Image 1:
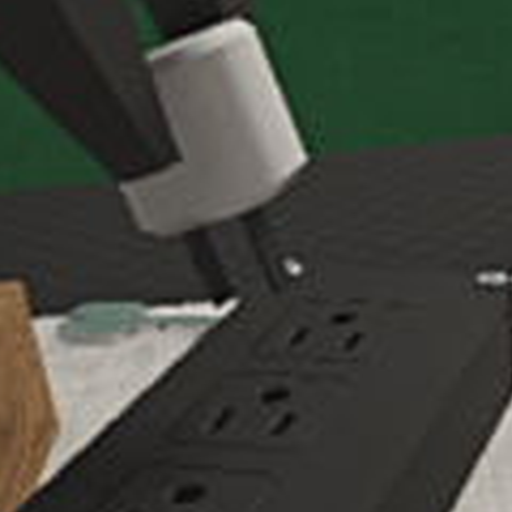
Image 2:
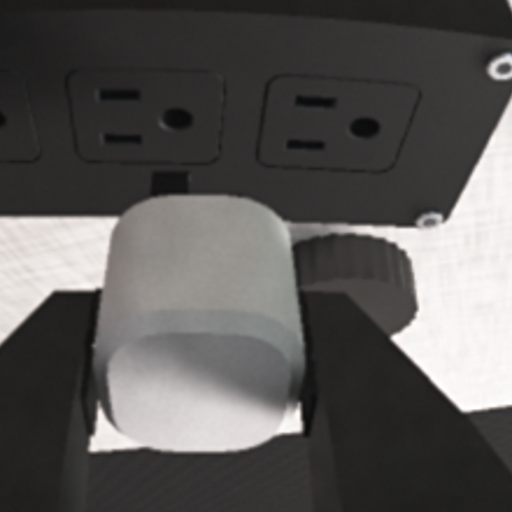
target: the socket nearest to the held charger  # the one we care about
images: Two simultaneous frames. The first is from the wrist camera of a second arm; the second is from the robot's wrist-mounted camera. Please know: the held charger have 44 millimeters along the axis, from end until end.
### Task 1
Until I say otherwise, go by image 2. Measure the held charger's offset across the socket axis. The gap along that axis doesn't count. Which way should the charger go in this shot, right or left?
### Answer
It should go left.
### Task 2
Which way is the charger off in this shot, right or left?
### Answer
It's off to the right.
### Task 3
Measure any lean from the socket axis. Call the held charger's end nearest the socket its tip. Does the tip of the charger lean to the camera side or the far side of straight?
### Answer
It leans to the far side, by 17°.
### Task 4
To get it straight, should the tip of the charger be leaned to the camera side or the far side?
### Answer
Lean it 17° to the camera side.
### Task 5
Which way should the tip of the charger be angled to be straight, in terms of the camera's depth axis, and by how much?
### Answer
Toward the camera, 17°
